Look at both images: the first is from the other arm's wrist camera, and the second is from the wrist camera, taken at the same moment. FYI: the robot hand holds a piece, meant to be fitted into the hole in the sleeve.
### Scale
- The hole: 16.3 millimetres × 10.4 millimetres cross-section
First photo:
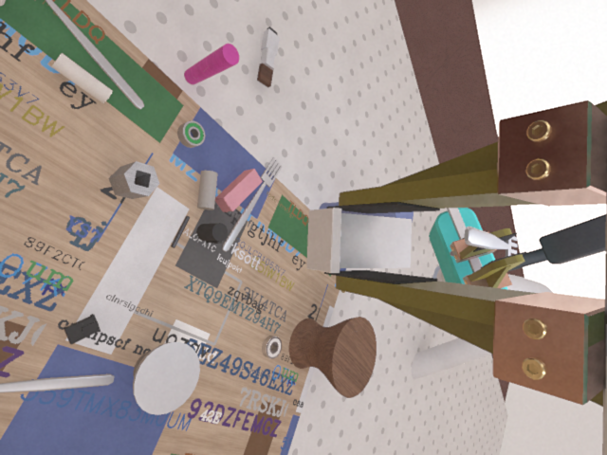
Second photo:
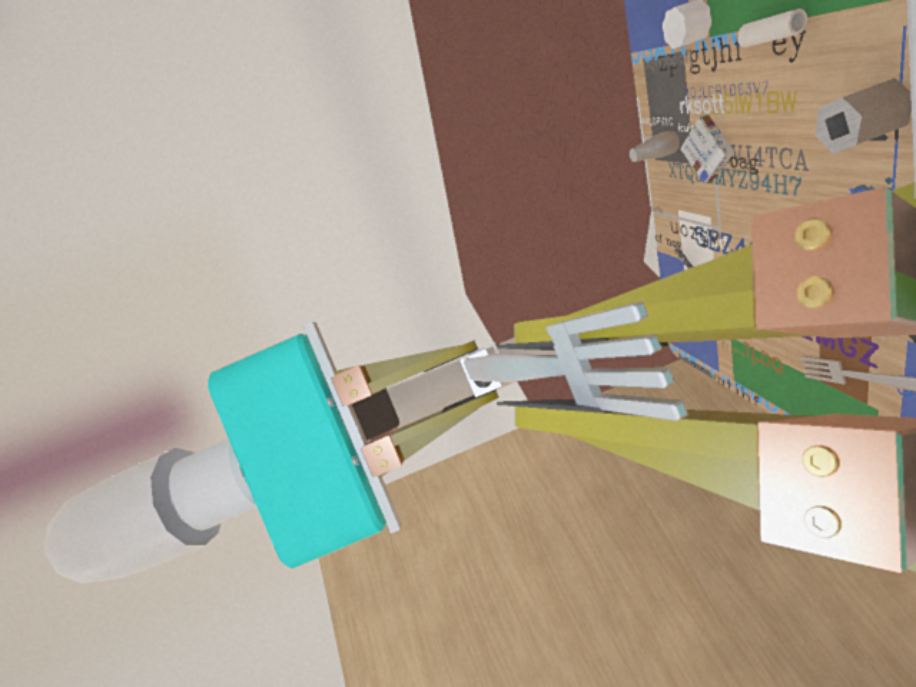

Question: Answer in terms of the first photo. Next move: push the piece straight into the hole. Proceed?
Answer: No. Swing the piece's back end 3 deg toward the top of the picture and 21 deg to the near side, pivoting on its leading end. Shift the piece 5.3 mm toward the bottom of the picture and 4.5 mm to the near side. Then push it straight in.
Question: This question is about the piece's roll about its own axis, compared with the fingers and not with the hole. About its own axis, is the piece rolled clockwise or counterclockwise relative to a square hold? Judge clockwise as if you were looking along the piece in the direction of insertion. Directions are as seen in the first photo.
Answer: counterclockwise
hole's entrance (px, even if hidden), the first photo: [398, 243]
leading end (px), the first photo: [466, 234]
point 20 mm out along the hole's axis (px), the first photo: [431, 244]
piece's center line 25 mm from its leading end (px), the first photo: [479, 238]
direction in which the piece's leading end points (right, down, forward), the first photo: [-0.63, -0.09, -0.77]
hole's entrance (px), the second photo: [480, 373]
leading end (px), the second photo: [468, 369]
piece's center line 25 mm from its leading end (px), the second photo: [481, 368]
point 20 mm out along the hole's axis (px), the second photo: [474, 377]
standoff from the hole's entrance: 50.8 mm
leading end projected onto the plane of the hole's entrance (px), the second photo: [484, 359]
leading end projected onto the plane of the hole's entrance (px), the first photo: [391, 230]
